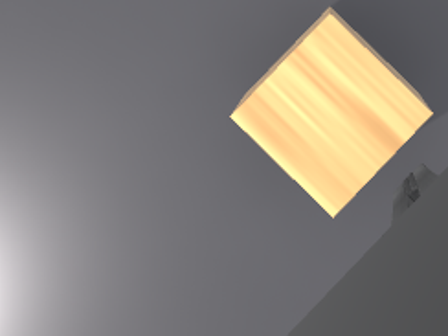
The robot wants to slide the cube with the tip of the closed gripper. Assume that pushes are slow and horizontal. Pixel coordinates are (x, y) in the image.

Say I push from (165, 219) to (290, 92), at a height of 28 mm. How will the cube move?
It slides, and turns clockwise by about 25° (seen from above).
